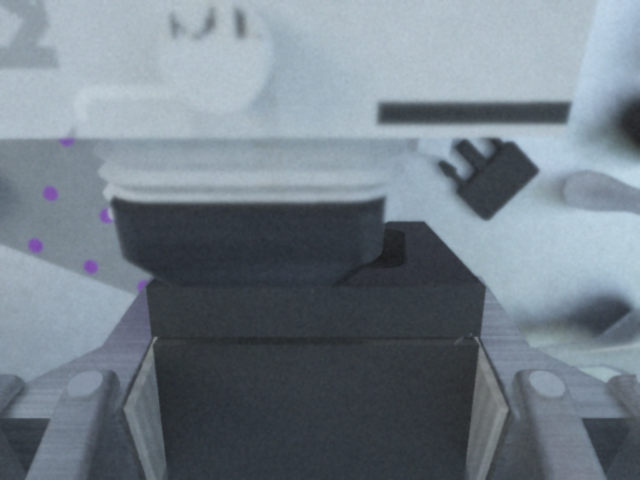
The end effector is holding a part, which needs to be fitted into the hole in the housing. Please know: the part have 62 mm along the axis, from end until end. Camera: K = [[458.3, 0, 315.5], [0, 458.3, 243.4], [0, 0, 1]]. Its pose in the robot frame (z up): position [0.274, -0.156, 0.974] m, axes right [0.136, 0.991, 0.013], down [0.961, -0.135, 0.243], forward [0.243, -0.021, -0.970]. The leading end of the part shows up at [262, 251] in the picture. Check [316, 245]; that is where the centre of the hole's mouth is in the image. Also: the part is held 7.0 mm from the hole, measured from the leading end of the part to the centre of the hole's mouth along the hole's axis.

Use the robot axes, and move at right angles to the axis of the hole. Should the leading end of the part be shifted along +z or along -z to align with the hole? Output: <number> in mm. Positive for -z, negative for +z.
25.2
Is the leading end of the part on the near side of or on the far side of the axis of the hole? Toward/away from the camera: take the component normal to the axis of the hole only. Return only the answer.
Near side
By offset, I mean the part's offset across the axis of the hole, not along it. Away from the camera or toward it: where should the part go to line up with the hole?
Away from it
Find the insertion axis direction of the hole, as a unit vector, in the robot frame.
[0.99, -0.14, -0.05]
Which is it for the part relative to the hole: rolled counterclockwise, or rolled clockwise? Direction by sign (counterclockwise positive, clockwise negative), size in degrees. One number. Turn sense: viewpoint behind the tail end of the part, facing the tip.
0
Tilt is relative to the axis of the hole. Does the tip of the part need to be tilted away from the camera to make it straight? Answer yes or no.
no
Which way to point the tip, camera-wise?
Toward the camera.
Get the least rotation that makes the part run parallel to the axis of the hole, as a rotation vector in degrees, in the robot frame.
[-2, -11, 0]
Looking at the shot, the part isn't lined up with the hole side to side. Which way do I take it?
Right
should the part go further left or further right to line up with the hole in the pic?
further right
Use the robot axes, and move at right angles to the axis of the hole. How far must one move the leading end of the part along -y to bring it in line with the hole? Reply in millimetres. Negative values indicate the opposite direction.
-7.6
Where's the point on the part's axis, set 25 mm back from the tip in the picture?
[248, 47]
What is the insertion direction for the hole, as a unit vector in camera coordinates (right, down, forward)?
[0.00, 0.96, 0.29]
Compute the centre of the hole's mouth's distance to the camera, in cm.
8.7 cm
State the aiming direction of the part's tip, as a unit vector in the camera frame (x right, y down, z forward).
[0.00, 0.88, 0.47]
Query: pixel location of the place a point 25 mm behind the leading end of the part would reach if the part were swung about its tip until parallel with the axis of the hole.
[254, 48]
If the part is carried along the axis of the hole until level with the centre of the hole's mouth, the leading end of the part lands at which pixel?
[263, 299]
